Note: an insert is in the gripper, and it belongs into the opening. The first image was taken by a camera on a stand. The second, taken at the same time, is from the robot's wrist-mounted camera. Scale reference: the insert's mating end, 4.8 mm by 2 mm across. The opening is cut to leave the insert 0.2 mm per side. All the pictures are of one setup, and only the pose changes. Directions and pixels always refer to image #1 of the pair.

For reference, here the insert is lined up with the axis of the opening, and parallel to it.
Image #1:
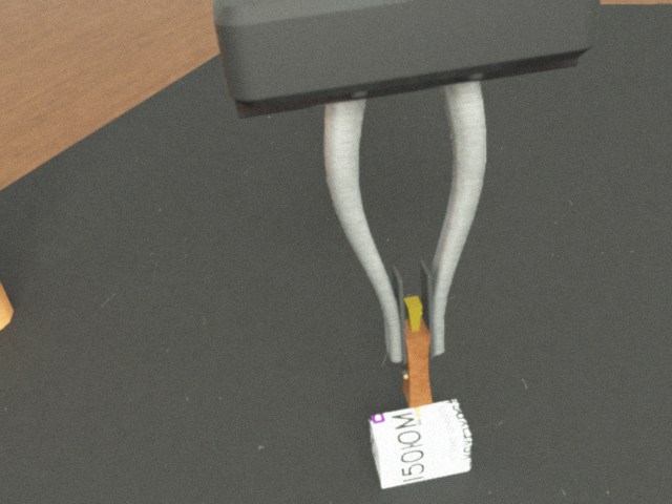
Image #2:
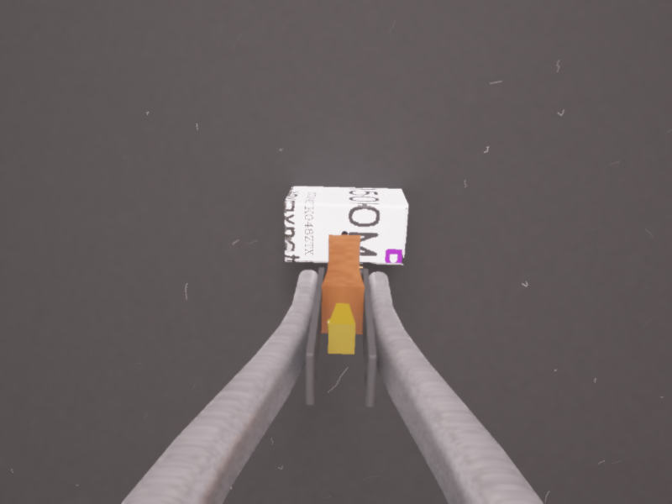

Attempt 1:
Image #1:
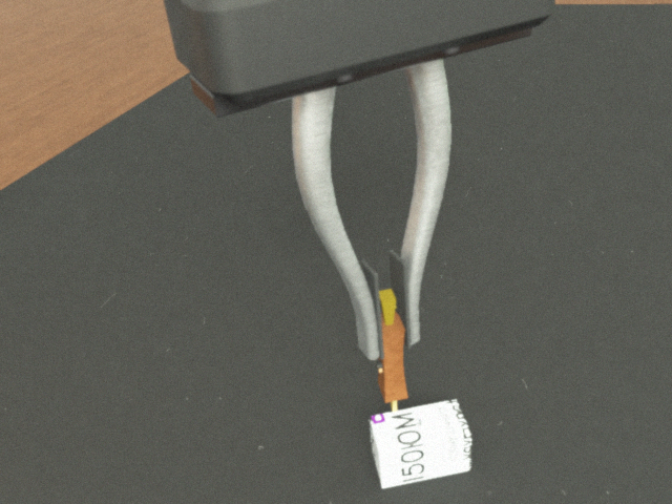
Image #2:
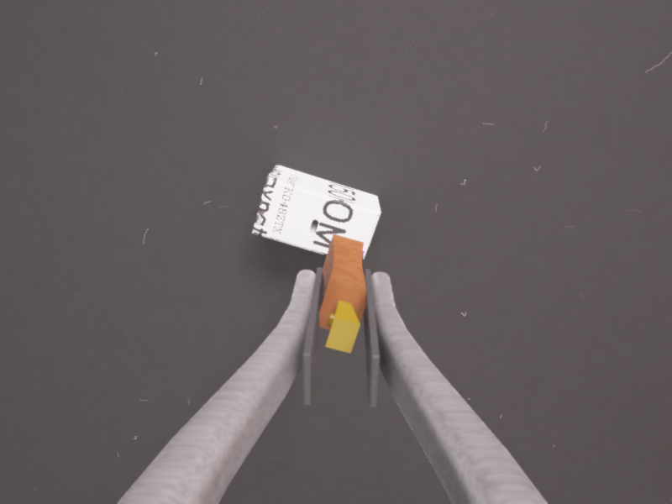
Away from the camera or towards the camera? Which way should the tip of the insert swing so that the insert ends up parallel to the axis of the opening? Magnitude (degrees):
2 degrees towards
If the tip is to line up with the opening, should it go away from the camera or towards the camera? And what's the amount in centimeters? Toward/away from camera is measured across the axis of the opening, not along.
0.24 cm away
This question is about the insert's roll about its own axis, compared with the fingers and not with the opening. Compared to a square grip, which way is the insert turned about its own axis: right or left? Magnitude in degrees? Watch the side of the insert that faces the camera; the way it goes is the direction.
15 degrees left
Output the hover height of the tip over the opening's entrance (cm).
1.09

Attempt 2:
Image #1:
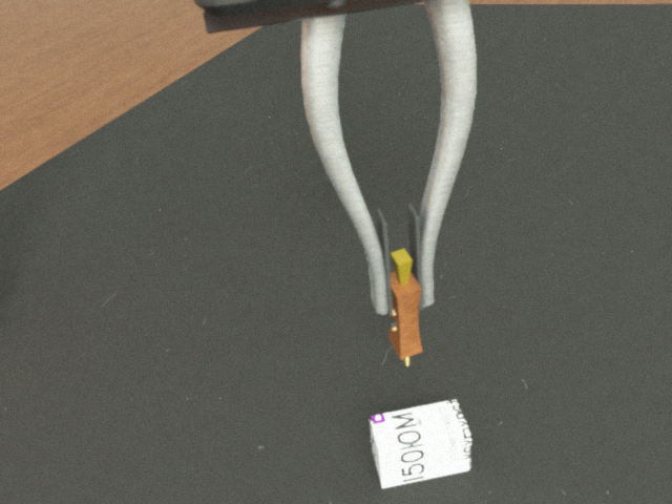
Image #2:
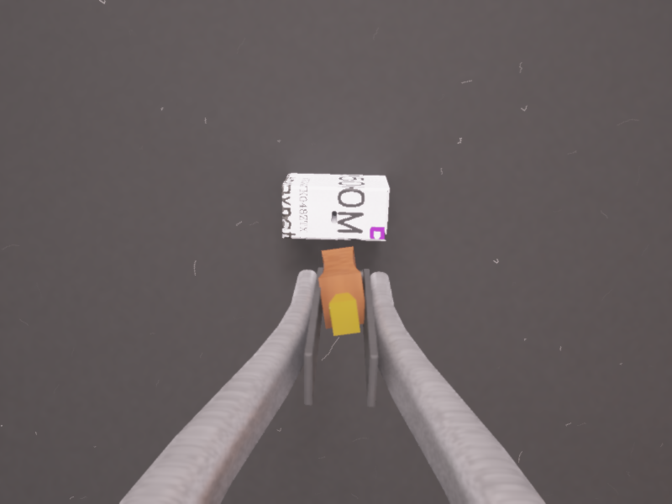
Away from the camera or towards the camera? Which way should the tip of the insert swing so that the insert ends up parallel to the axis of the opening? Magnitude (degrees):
11 degrees towards
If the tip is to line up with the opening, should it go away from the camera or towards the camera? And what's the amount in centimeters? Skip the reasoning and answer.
0.53 cm towards
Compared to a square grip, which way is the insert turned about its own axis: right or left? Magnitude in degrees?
9 degrees right
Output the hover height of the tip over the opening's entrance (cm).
2.95
